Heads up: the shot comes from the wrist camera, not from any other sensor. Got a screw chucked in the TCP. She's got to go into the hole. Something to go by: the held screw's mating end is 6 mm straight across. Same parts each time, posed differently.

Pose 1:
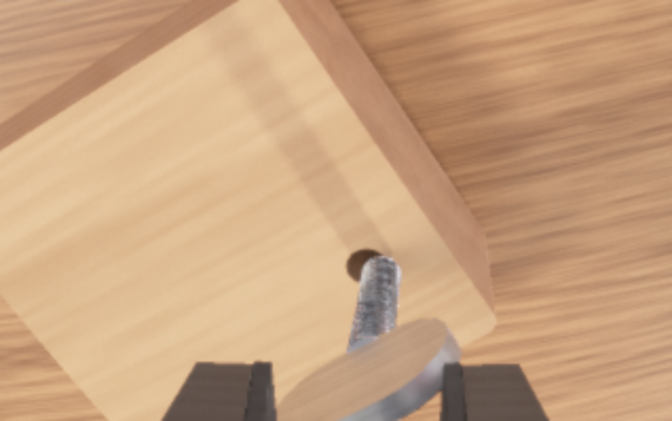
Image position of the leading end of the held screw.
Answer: (382, 272)

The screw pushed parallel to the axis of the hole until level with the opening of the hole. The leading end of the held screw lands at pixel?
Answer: (382, 268)

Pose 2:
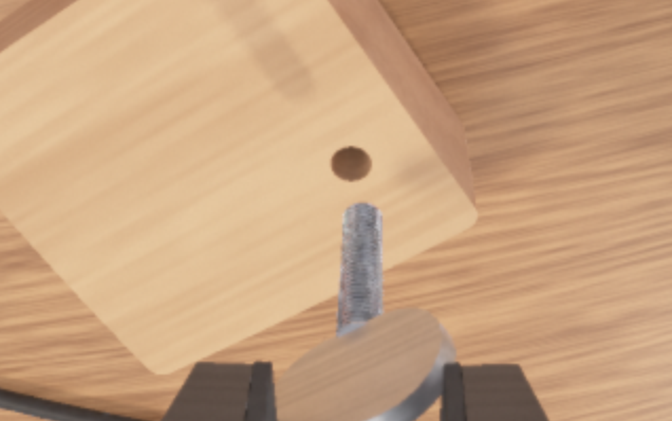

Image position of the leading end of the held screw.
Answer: (363, 217)

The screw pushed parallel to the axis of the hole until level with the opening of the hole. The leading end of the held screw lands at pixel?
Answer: (363, 175)

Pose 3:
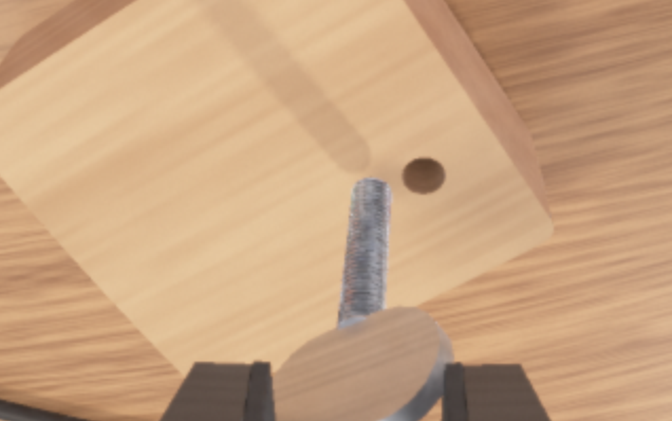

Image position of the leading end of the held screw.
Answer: (371, 191)

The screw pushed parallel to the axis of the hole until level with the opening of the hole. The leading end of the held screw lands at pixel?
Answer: (372, 179)

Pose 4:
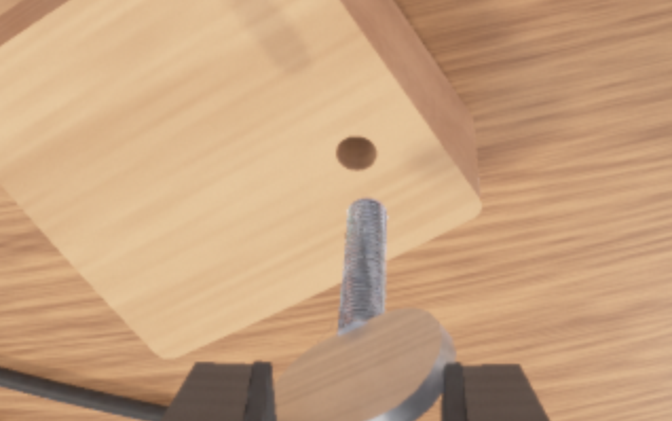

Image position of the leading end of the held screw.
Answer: (367, 212)

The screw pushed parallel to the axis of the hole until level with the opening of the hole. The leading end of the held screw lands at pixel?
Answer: (370, 164)

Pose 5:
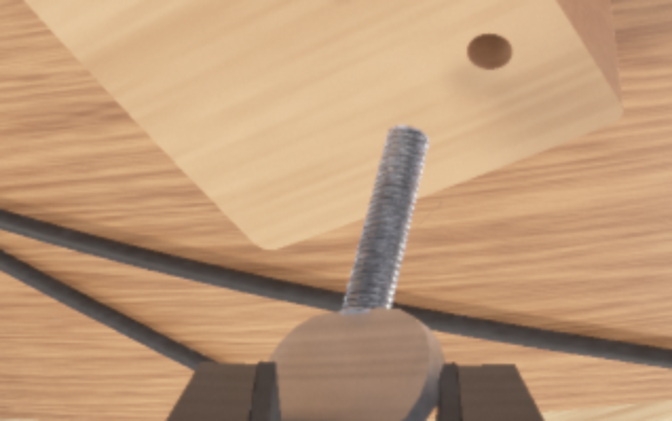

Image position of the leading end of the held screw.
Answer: (408, 136)

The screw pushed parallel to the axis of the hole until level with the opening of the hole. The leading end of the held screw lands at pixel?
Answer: (415, 79)

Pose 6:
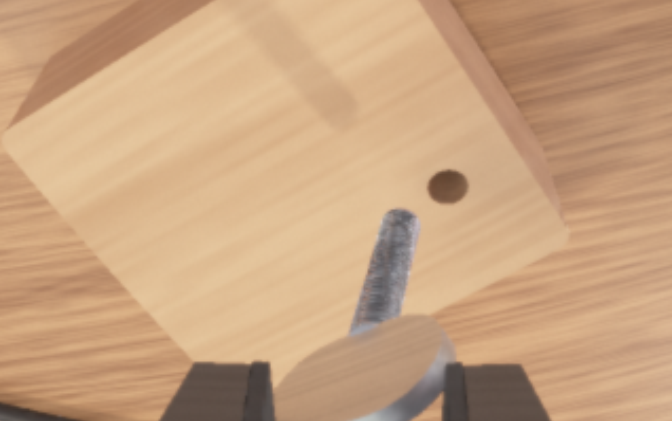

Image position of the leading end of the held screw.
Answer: (401, 223)

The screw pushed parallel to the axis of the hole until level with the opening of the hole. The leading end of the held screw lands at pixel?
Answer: (398, 188)

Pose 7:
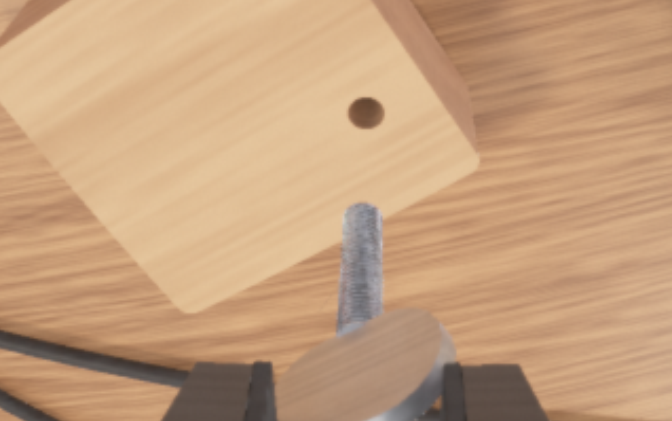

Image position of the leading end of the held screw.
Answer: (363, 217)

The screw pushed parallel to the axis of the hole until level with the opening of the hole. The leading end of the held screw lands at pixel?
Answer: (366, 113)

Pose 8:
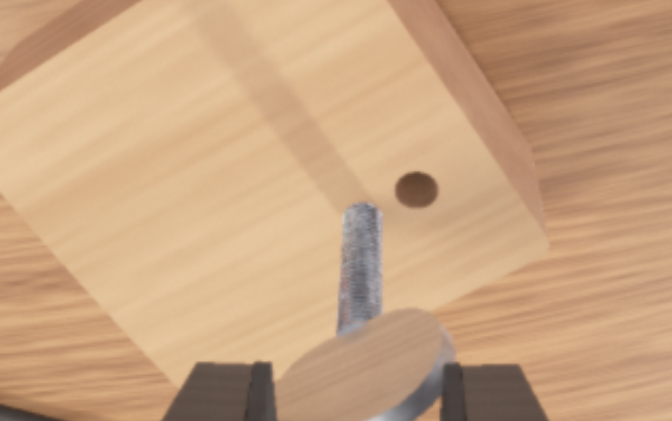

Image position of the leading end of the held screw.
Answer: (363, 217)

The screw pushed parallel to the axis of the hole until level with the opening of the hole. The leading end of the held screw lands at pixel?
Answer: (363, 216)
